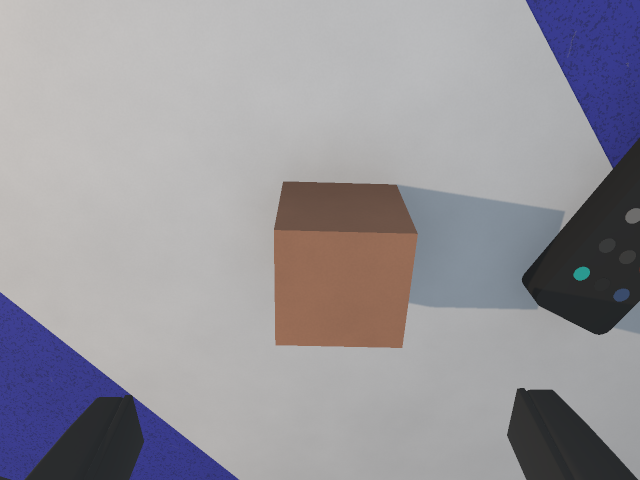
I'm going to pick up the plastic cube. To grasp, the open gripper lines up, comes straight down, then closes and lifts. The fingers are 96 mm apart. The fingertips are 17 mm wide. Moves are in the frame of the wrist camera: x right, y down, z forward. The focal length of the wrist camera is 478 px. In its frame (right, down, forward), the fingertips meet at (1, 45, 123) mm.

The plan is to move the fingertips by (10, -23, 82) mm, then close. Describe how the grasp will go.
It's held firmly, and lifts cleanly.

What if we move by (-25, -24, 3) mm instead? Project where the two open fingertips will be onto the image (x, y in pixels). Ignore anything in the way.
(50, 323) and (413, 316)

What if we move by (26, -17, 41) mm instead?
(259, 323) and (538, 318)
